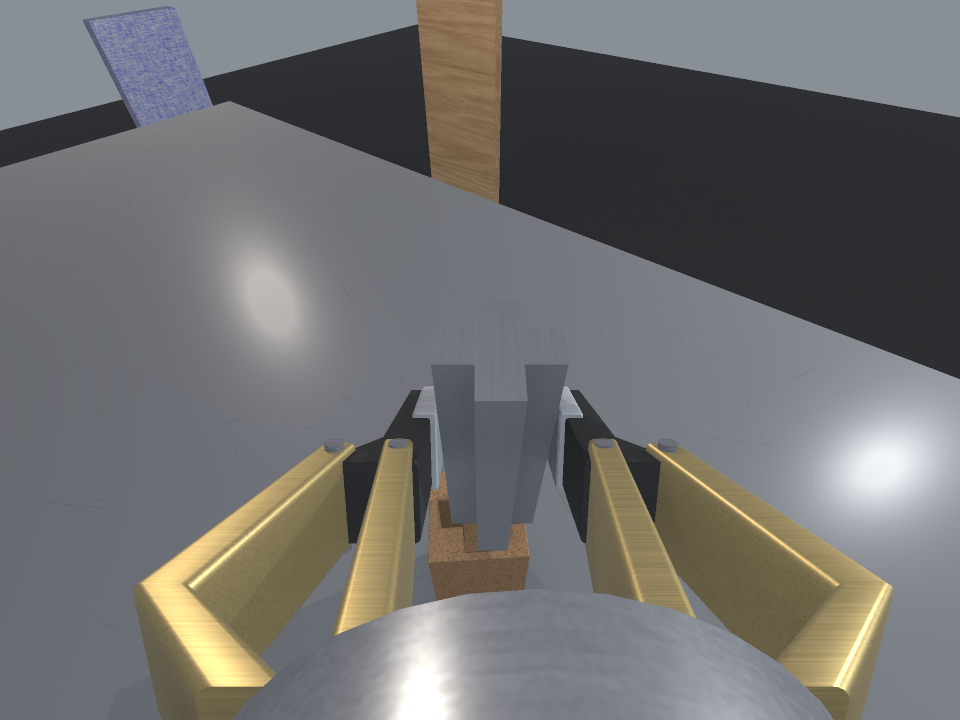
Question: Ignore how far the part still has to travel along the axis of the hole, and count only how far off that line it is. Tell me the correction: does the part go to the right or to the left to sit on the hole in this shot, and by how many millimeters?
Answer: To the left, 6.9 millimeters
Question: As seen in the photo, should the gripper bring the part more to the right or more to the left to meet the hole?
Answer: It should bring it more to the left.
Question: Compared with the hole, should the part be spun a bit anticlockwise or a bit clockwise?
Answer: anticlockwise
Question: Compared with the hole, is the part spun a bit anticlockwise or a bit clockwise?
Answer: clockwise
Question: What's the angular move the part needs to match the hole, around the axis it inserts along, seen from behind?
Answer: 3 degrees counterclockwise
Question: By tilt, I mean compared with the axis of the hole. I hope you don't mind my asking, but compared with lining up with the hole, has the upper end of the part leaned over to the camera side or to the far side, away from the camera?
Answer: Camera side
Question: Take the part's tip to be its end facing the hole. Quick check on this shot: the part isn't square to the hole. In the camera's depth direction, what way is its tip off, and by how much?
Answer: Away from the camera, 5°
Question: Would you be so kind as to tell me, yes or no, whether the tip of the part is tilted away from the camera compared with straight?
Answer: Yes
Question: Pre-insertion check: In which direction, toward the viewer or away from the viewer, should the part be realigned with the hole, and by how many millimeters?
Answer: Away from the viewer, 1.7 mm
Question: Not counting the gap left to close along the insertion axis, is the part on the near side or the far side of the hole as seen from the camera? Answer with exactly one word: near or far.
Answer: near
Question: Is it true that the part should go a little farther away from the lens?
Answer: Yes
